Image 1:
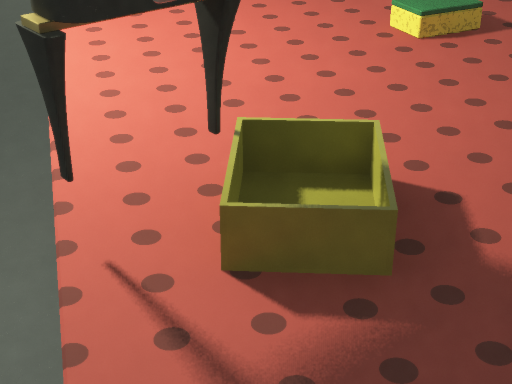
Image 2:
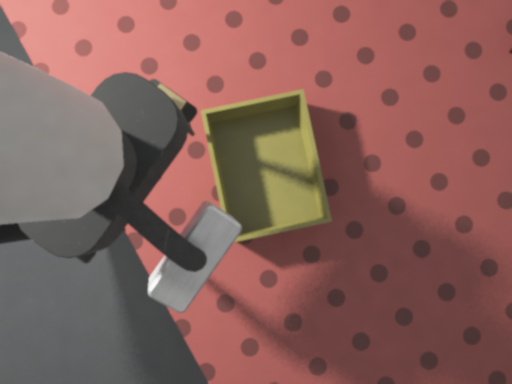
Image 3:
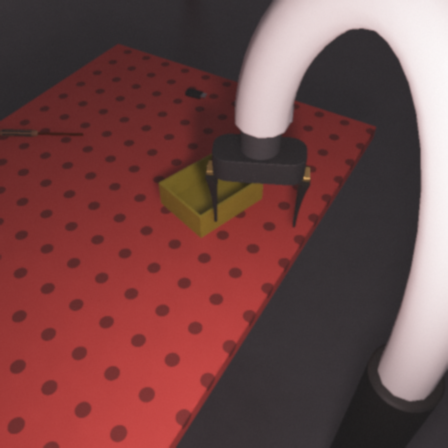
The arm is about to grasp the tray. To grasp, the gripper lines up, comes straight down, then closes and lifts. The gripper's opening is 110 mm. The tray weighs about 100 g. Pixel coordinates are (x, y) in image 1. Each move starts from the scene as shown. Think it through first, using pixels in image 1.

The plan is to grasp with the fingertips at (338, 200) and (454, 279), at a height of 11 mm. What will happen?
Way in: clear.
The fingers overlap it by 34 mm from their tips.
Width at the pads: 24 mm
Once gripped, the pads press on it about 25° from head-on.
Weight: about 100 g
Center of mass: (306, 197), 59 mm horizontally from the middle of where it's gripped
That's more twist than the pads can resist.
Answer: It swings in the fingers, since they grip too far from its center of mass.

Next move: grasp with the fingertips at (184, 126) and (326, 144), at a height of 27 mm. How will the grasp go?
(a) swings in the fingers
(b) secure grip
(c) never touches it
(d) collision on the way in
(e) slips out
Way in: a finger hits the tray at (333, 120).
Answer: d
